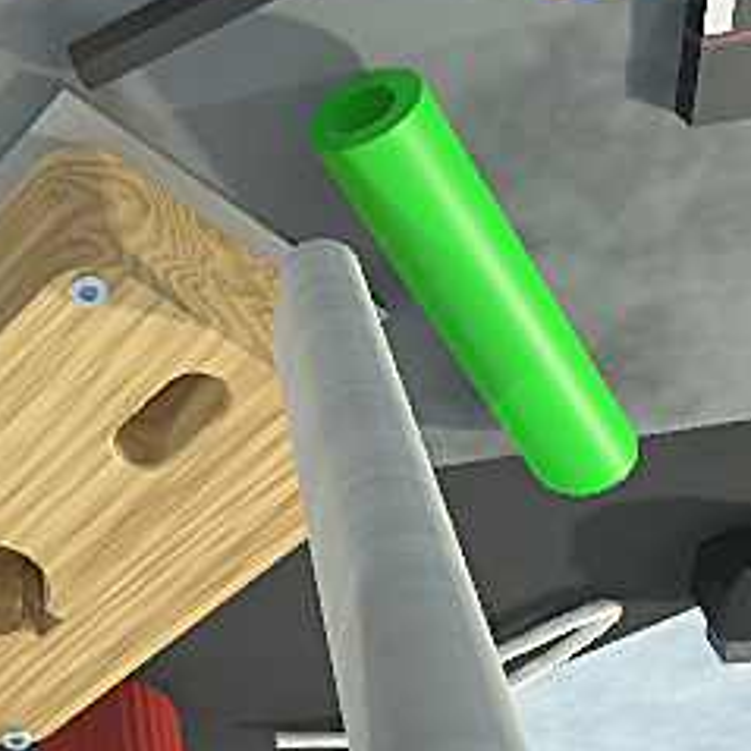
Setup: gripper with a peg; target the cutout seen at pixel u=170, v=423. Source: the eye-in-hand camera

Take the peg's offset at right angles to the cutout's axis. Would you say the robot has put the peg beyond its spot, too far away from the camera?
No

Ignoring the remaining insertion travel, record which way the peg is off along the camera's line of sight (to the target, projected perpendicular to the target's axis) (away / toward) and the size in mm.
Toward, 21.5 mm

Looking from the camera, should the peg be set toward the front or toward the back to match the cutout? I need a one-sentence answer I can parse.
It should be set toward the back.

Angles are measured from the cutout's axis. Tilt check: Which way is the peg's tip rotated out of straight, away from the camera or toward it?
The tip is rotated 7° away from the camera.

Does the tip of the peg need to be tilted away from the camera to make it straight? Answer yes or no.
no

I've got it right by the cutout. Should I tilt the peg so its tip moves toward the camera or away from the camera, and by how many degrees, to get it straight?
Tip toward the camera, 7°

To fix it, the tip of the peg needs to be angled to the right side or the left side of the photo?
It needs to be angled to the left side.

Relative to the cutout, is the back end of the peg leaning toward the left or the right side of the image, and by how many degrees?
Toward the left side, 4 degrees

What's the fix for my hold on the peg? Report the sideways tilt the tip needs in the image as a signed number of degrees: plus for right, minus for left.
-4°

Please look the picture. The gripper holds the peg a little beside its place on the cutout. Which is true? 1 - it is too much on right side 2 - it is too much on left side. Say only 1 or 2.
1

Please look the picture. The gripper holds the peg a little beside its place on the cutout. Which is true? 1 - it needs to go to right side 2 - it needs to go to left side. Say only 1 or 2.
2

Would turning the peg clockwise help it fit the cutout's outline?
Yes.
